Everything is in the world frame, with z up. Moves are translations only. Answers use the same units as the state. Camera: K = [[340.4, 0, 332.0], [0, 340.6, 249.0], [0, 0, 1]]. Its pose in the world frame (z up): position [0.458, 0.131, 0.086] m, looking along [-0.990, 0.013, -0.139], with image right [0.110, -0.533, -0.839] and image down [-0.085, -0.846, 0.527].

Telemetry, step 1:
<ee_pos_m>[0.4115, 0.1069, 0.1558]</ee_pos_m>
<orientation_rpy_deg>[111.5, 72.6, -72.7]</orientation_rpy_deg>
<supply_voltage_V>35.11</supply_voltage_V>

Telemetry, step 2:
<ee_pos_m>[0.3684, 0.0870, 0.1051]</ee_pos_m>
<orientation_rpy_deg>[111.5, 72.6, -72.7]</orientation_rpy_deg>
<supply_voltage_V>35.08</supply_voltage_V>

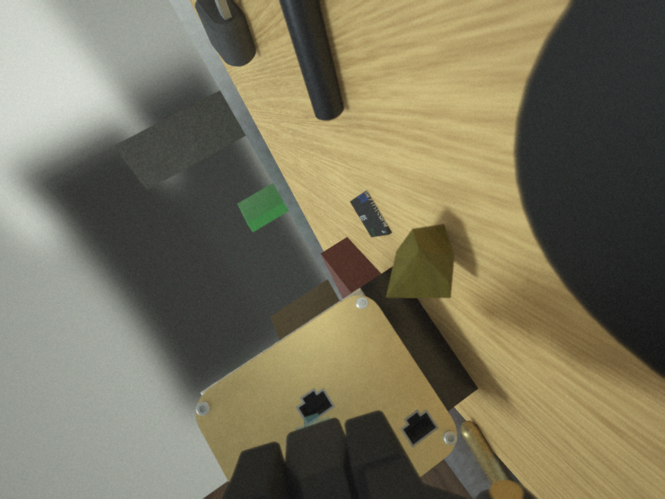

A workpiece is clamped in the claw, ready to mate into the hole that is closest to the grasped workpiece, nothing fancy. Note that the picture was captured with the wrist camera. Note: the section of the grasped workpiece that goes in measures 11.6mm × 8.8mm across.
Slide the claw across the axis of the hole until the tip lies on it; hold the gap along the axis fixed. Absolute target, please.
[0.3684, 0.0870, 0.1050]

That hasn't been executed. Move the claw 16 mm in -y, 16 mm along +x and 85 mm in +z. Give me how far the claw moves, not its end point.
[0.0160, -0.0160, 0.0850]

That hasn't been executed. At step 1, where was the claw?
[0.4115, 0.1069, 0.1558]
